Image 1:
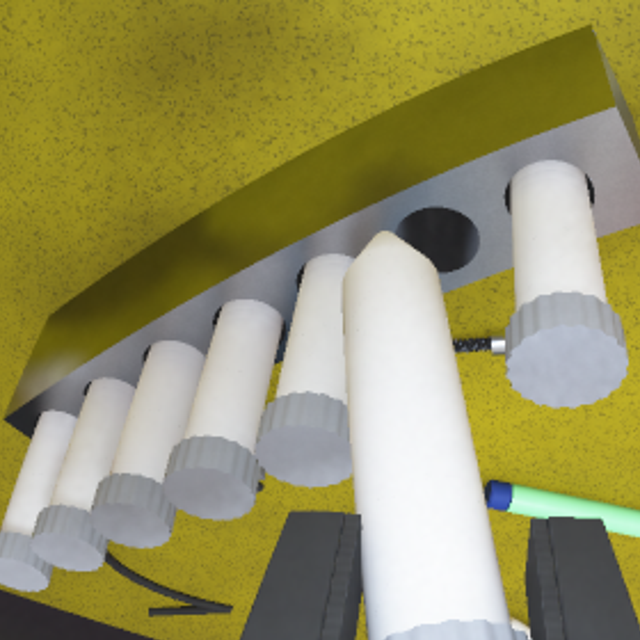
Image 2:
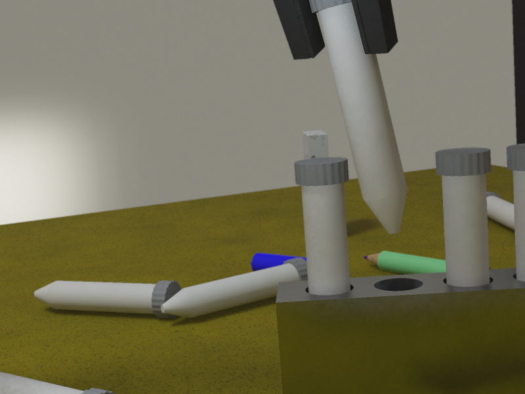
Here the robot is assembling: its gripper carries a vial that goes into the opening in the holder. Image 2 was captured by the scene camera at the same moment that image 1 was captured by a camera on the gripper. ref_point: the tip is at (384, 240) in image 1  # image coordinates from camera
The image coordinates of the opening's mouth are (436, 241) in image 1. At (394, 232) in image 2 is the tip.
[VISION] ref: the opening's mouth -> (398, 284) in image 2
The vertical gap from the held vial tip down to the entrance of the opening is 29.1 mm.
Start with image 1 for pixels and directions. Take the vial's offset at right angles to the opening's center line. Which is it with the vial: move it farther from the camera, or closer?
Move it farther from the camera, 21.4 mm.
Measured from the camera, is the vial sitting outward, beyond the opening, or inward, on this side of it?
Inward
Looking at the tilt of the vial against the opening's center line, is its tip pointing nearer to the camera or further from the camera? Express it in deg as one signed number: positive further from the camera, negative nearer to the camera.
+5
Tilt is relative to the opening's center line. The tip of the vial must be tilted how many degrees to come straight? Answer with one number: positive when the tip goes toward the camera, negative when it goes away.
+5°
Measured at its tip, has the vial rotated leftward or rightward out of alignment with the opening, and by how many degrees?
Leftward, 8°
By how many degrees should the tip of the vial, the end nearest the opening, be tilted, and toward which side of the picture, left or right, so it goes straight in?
8° to the right
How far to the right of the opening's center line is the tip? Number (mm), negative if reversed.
-11.9
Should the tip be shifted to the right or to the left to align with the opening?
Right
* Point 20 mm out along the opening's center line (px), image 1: (433, 292)
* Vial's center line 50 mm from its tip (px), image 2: (366, 115)
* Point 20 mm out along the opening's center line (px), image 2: (395, 240)
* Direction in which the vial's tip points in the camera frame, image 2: [0.25, 0.96, 0.13]
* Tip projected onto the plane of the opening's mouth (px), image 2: (397, 299)
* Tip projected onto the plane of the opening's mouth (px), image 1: (396, 167)
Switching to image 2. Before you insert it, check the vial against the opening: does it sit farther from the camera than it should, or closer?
Closer
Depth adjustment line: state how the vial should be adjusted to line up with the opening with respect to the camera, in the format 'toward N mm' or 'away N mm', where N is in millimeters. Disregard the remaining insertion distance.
away 24.4 mm
